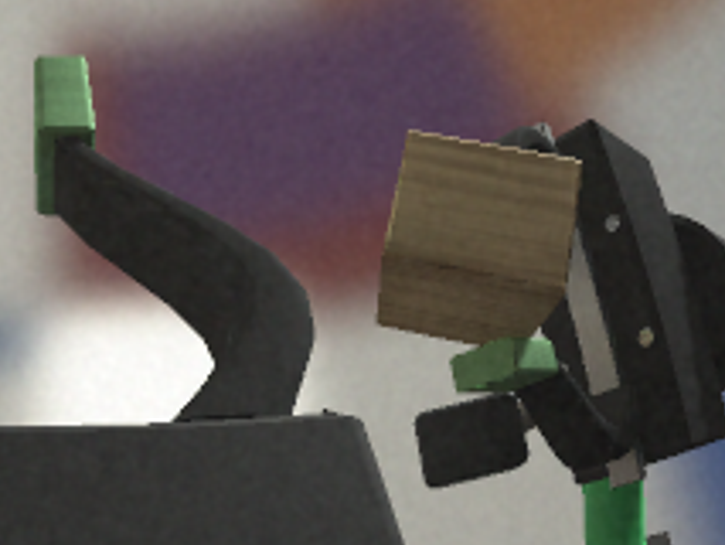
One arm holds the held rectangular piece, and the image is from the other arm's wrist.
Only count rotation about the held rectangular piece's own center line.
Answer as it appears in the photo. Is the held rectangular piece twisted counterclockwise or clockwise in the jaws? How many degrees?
Clockwise, 25 degrees
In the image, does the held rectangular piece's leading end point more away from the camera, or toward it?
Toward
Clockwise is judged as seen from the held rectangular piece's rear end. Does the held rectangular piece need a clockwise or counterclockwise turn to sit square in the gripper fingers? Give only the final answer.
Clockwise
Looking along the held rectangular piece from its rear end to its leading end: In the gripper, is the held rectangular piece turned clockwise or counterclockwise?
Counterclockwise
